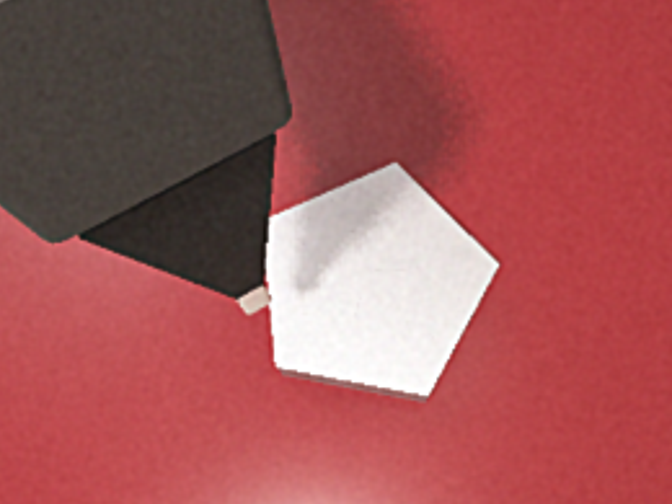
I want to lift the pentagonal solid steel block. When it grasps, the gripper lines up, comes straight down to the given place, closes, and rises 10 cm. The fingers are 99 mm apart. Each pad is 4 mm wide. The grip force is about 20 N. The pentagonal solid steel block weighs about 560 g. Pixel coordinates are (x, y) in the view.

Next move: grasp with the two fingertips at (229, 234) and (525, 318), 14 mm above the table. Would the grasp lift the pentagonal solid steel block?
Yes
